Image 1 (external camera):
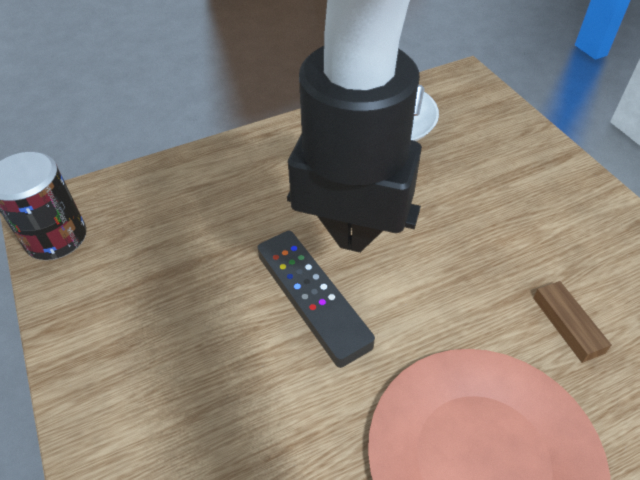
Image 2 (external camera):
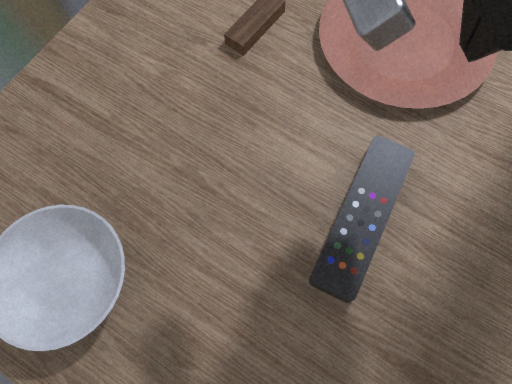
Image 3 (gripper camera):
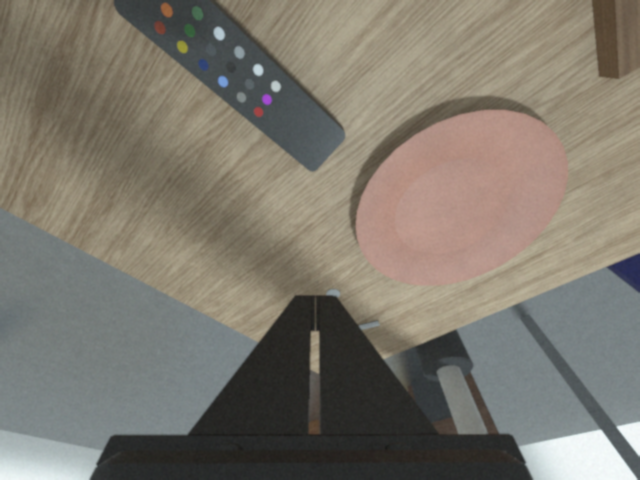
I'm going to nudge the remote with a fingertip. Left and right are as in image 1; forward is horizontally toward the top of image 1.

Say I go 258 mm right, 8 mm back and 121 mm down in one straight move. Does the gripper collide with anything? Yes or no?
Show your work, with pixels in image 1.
Path of the gripper's tip: [350, 248] to [621, 334]
Height above the table: 179 mm to 58 mm
Nothing is in the way.
Answer: No
